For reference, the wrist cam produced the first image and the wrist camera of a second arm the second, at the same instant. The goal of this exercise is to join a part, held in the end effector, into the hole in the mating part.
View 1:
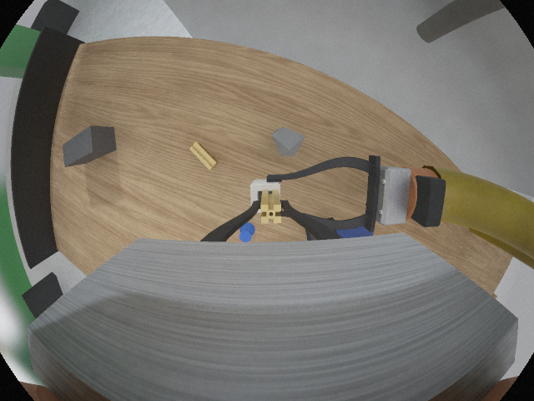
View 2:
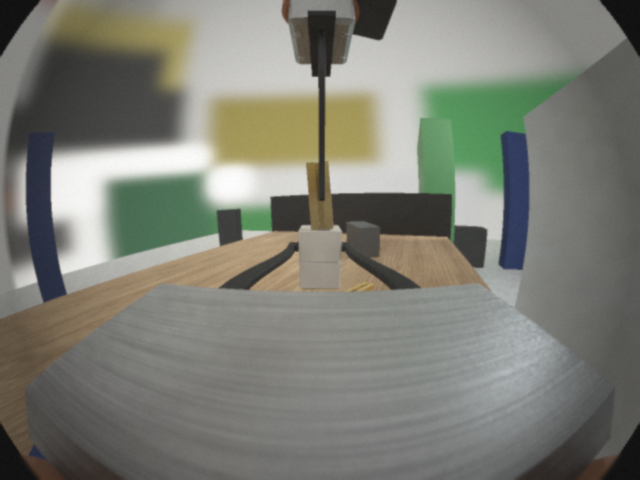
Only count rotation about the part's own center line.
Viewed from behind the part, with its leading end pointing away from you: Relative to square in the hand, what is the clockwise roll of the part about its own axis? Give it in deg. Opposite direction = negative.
0
